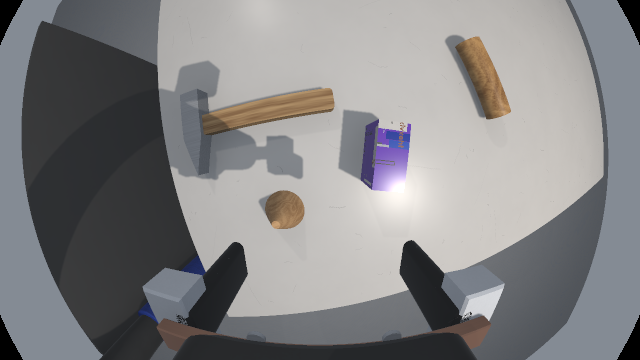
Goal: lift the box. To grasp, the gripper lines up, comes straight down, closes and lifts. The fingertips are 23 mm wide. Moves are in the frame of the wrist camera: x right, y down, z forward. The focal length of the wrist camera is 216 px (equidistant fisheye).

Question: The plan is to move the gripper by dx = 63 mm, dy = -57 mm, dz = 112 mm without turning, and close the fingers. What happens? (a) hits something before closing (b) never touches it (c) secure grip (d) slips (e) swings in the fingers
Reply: c

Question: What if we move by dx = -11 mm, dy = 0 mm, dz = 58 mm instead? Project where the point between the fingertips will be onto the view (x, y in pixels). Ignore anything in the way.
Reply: (308, 234)

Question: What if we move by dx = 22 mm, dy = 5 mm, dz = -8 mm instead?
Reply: (368, 275)
